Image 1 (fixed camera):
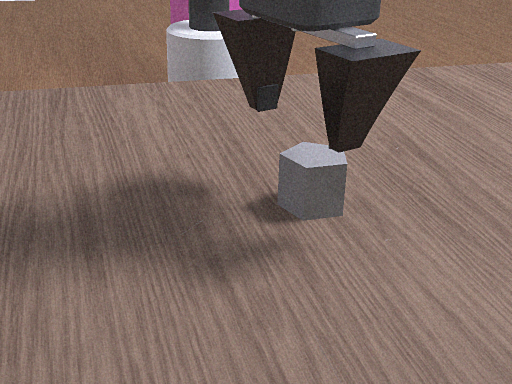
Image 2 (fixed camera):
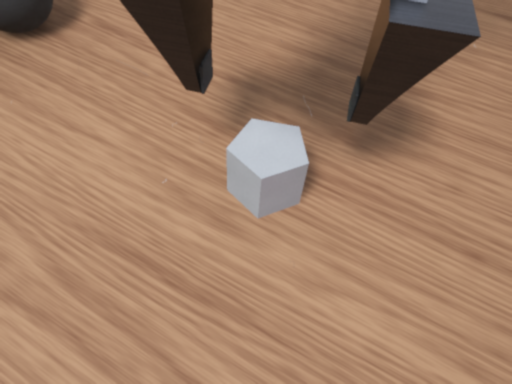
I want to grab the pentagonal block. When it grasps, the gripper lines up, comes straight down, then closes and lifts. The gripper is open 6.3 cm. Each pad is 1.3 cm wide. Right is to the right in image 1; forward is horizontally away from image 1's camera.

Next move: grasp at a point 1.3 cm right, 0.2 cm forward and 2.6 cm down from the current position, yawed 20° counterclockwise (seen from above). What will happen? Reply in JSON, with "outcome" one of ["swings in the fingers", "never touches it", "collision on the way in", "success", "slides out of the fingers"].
{"outcome": "success"}
